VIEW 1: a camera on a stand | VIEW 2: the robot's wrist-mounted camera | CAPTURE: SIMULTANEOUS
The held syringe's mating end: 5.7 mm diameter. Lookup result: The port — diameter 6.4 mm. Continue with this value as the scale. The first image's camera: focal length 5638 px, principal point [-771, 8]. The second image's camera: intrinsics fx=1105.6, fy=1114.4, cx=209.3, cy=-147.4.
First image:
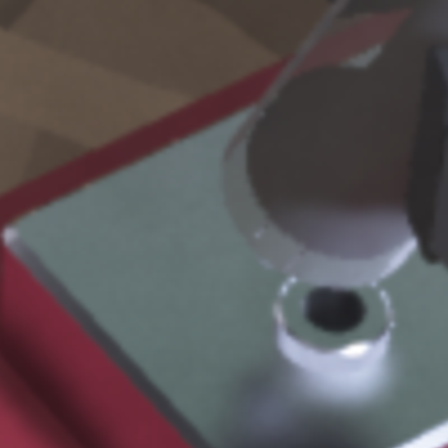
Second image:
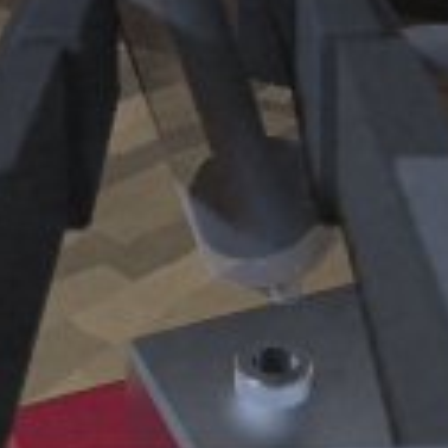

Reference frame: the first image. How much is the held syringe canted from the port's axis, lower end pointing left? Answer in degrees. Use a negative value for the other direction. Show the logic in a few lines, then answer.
Lower end at [275, 250]
30 mm back along its center line: [391, 105]
If it were straight, that would be at [300, 43]
The difference has a component of 97.5 px right
At about 10.64 px/mm, that's 97.5 / 10.64 = 9.2 mm
Its top leans asin(9.2 / 30) = 18° that way, so its lower end points left
Answer: +18

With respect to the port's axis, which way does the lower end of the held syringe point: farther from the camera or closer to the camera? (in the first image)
farther
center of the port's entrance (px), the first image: [334, 308]
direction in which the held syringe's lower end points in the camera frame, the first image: [-0.21, 0.50, 0.84]
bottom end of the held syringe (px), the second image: [288, 292]
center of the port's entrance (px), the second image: [274, 361]
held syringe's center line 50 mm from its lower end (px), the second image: [194, 11]
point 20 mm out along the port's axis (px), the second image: [272, 231]
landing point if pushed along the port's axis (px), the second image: [288, 337]
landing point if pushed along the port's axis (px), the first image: [269, 297]

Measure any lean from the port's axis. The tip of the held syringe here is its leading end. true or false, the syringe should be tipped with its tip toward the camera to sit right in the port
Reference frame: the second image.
true
